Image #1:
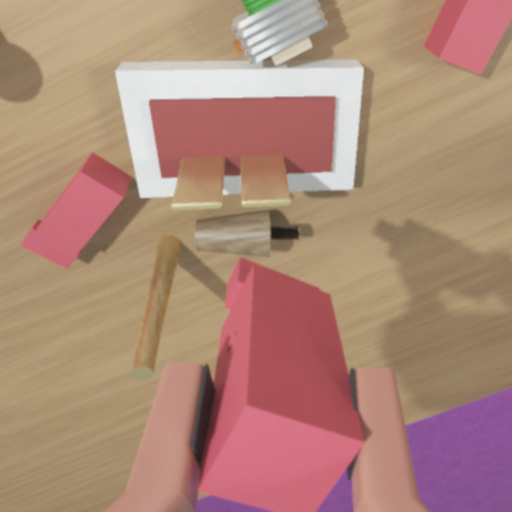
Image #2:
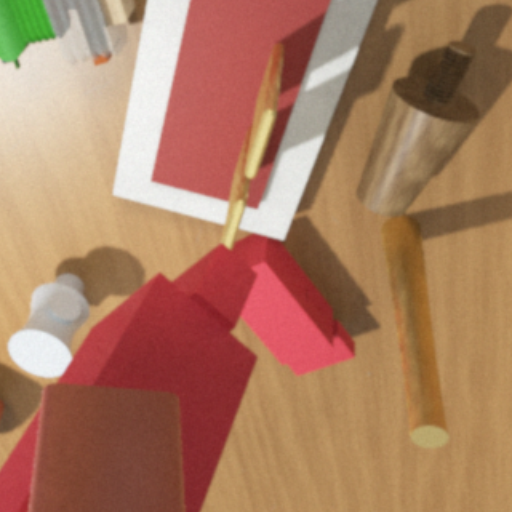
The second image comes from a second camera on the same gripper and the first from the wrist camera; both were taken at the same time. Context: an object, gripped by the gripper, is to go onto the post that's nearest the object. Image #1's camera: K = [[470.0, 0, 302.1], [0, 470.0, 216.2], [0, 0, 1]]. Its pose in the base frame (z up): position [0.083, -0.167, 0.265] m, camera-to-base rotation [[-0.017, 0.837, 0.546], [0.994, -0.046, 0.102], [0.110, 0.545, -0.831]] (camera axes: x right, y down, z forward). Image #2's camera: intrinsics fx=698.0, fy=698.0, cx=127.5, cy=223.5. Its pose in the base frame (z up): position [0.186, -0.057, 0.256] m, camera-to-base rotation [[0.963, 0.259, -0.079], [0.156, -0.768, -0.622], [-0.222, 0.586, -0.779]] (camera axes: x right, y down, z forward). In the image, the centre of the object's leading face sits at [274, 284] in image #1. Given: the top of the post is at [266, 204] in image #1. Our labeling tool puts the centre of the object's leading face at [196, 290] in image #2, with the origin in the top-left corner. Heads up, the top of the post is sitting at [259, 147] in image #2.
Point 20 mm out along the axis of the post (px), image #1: [268, 228]
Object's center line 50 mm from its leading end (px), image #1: [277, 388]
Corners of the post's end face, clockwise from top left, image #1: [243, 203], [288, 201], [288, 205], [243, 207]
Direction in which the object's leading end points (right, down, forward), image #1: [-0.07, -0.39, 0.92]
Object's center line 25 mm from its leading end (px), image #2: [154, 371]
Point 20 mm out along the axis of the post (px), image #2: [254, 183]
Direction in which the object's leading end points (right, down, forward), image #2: [0.39, -0.56, 0.73]
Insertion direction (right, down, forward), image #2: [0.22, -0.59, 0.78]
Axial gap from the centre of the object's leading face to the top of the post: 68 mm
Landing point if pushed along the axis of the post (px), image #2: [229, 139]
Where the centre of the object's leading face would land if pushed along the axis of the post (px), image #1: [265, 188]
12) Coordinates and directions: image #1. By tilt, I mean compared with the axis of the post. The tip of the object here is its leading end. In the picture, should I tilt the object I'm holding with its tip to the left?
Yes
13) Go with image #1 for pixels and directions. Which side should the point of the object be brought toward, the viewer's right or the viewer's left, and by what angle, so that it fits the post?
The viewer's left, 1.8°
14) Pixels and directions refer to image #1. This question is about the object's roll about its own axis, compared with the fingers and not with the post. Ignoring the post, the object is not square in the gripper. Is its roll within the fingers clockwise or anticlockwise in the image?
Clockwise
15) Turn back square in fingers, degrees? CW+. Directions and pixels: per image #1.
-25.0°
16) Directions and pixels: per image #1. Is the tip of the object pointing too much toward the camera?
No
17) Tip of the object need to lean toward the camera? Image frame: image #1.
Yes
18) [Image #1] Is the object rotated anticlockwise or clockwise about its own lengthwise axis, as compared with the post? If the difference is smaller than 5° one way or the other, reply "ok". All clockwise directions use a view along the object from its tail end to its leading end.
Clockwise
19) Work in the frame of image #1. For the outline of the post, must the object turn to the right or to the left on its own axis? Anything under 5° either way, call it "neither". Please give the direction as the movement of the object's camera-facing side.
Left
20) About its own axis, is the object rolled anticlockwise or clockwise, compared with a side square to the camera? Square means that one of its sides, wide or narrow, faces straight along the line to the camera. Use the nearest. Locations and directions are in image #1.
Clockwise
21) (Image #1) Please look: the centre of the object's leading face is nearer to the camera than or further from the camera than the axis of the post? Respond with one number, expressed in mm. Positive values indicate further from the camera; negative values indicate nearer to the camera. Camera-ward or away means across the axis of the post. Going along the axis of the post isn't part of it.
-9
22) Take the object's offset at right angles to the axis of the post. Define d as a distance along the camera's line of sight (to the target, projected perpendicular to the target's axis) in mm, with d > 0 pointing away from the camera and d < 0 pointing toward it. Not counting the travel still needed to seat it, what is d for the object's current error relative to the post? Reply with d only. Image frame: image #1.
-9
